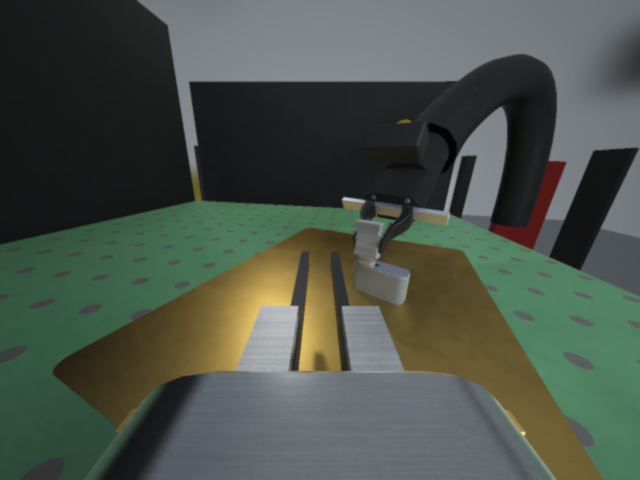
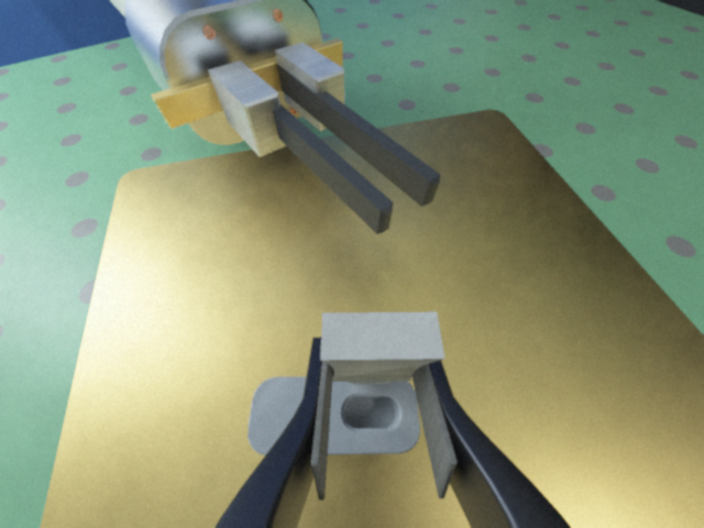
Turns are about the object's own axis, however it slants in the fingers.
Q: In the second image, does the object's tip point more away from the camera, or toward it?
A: away
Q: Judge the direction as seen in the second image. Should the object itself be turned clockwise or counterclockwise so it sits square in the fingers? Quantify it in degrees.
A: 0°
